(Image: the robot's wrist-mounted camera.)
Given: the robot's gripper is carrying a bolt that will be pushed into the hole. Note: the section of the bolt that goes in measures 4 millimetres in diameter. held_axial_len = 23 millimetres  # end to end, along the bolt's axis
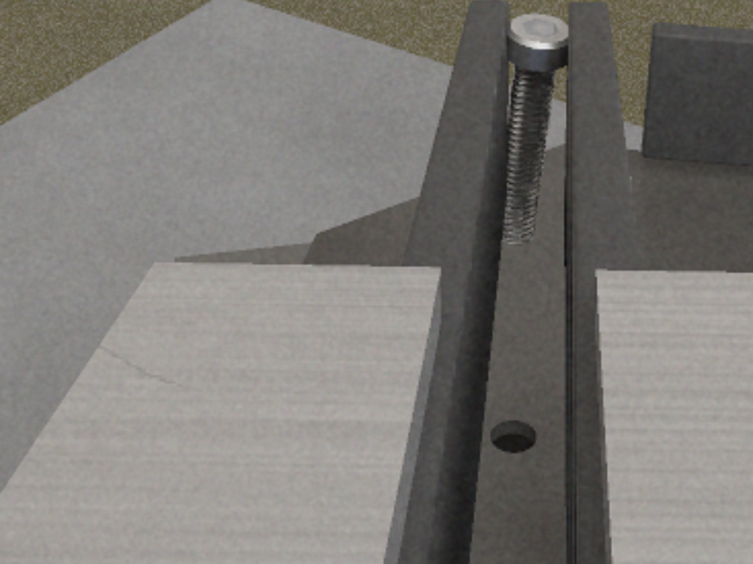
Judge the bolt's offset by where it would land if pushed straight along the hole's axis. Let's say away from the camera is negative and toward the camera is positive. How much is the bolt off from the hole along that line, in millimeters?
+5.9 mm
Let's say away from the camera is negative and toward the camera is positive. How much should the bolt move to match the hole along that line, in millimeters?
-5.9 mm
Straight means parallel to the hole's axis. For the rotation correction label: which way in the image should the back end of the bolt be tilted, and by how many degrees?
Left, 5°
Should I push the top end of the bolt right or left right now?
Left
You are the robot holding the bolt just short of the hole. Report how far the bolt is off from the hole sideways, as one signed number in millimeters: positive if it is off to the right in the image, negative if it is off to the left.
-0.7 mm
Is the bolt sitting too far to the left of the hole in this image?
Yes
